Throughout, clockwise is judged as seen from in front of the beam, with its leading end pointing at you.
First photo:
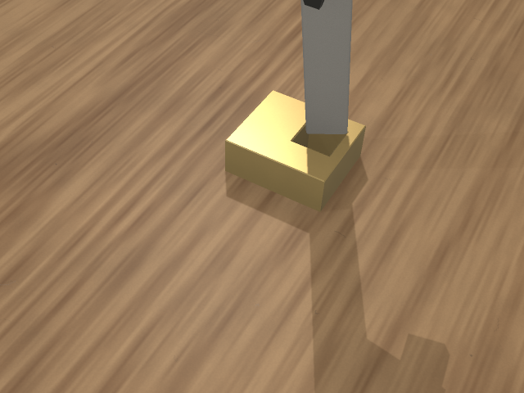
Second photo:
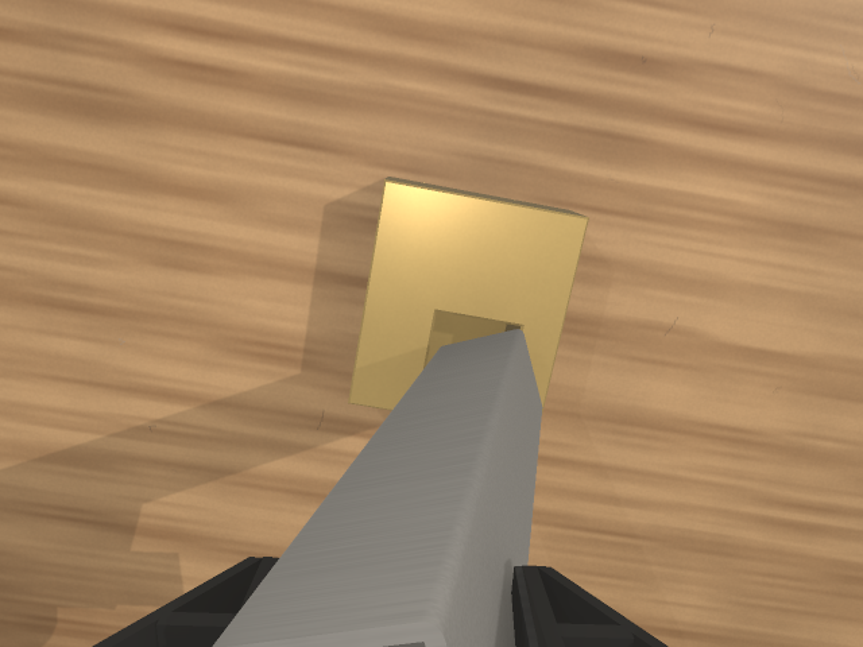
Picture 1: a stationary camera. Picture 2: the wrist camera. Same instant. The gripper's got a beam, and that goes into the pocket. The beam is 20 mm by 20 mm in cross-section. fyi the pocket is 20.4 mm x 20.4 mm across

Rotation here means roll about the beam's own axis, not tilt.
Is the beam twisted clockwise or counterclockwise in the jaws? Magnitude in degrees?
clockwise, 18 deg
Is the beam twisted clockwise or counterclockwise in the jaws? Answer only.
clockwise
